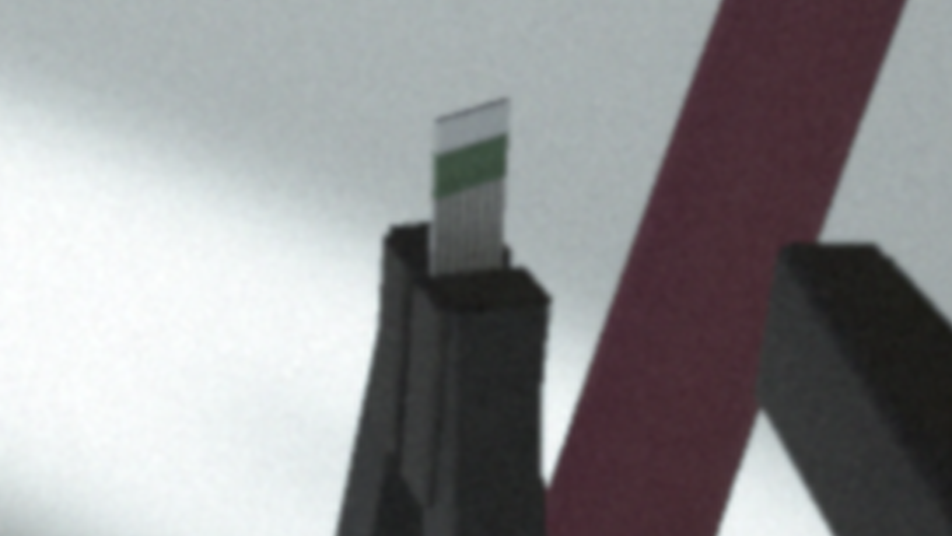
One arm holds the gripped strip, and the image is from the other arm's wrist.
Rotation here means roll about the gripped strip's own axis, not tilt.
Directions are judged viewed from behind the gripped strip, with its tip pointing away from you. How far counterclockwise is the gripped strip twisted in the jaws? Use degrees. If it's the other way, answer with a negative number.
-13
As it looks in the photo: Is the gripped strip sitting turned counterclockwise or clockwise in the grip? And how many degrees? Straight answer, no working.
13° counterclockwise
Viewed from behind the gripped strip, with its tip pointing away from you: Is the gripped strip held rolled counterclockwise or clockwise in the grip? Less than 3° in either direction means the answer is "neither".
Clockwise
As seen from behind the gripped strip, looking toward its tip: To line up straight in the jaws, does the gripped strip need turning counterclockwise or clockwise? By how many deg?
13° counterclockwise
